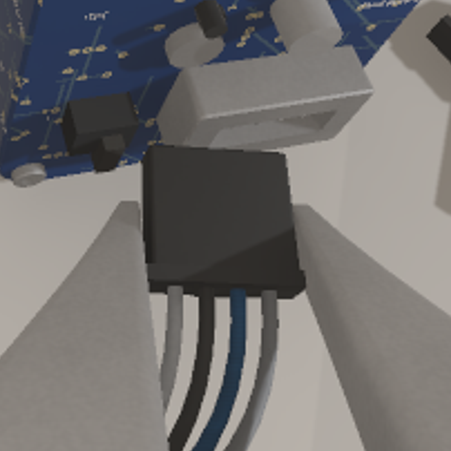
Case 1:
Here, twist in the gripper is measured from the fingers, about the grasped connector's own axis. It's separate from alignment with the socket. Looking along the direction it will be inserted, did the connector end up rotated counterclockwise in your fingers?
No

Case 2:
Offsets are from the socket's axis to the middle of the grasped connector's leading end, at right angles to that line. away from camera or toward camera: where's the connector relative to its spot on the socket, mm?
toward camera, 9.5 mm

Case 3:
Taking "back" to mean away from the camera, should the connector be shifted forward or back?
back

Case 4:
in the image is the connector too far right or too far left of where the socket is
too far left

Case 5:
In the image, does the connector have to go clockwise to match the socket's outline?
Yes.

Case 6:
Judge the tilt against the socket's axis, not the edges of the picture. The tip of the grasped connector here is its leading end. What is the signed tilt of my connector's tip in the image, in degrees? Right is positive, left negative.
15°
